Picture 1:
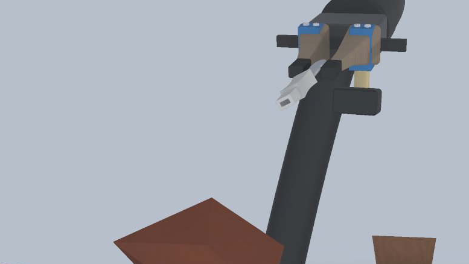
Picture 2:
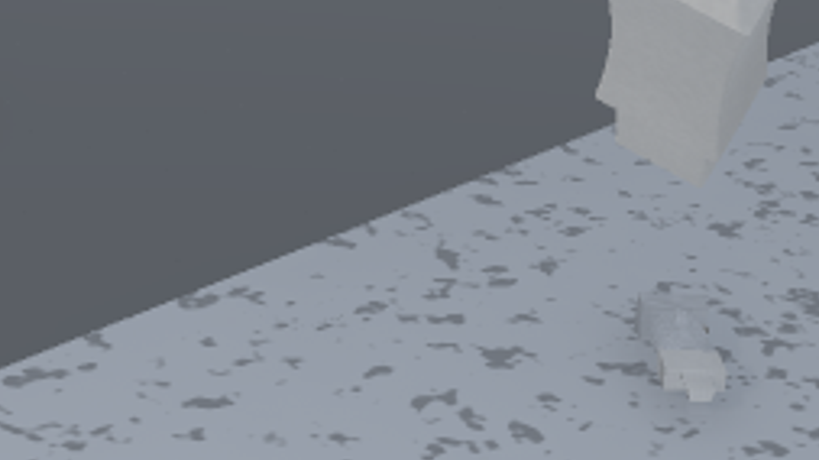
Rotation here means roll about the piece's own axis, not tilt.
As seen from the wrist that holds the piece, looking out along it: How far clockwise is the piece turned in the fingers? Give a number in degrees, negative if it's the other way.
29
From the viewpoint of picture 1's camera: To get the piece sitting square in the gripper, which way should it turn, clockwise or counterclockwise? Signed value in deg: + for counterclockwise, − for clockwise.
-29
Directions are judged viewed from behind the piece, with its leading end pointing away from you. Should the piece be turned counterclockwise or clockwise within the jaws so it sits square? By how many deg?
Counterclockwise, 29°
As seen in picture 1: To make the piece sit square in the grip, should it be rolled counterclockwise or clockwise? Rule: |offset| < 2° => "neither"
Clockwise
